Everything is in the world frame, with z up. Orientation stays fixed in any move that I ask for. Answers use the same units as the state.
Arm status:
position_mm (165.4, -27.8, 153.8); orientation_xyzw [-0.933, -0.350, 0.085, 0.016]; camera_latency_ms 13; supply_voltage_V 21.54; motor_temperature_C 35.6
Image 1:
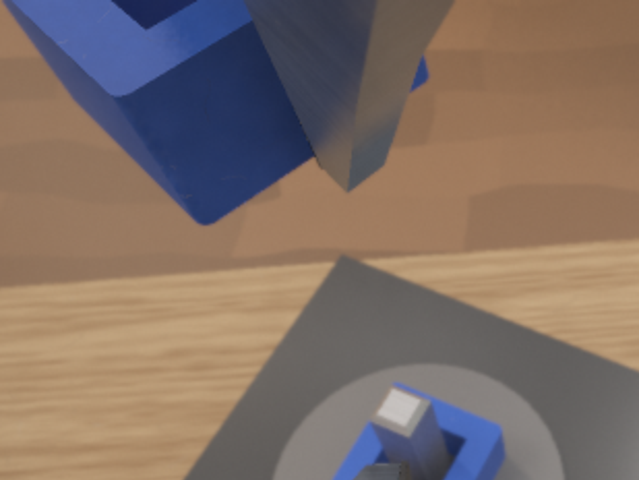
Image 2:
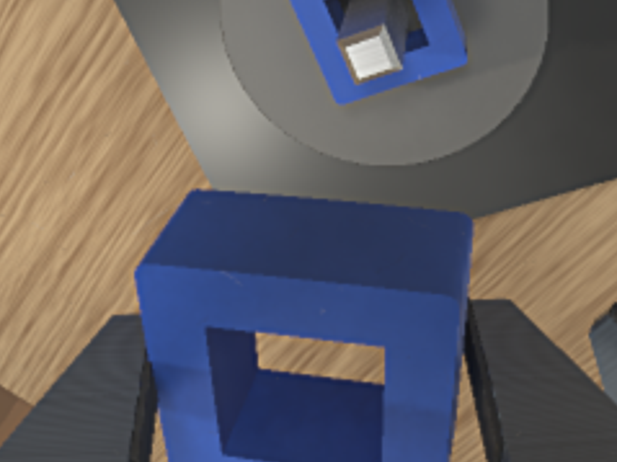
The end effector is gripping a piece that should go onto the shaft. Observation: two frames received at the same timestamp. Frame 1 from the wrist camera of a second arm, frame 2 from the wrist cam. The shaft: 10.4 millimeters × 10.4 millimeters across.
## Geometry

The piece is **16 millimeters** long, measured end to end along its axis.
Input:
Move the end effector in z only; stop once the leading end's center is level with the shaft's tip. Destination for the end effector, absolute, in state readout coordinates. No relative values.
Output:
(165.4, -27.8, 67.1)

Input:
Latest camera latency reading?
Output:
13 ms
